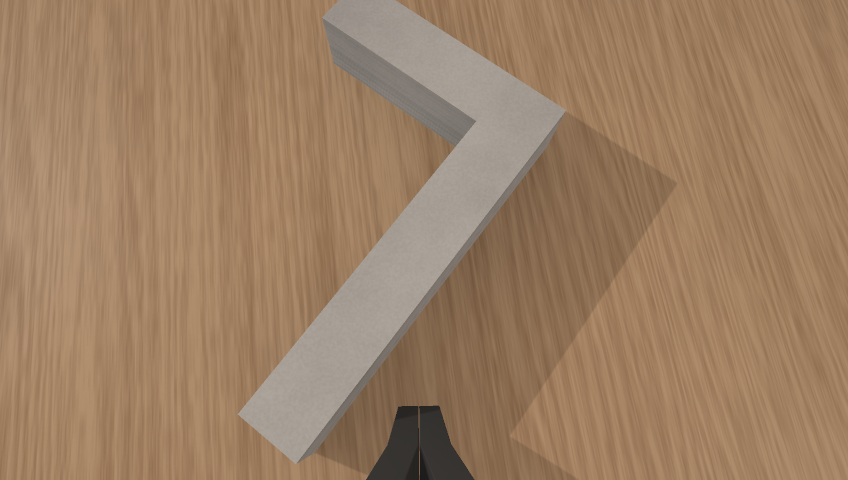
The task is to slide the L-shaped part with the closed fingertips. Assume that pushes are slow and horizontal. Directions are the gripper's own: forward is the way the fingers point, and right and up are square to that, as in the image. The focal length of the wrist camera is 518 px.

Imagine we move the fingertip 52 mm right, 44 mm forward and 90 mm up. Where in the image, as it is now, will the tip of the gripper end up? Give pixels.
(573, 100)

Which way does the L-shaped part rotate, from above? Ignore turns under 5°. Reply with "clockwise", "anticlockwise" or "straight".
straight
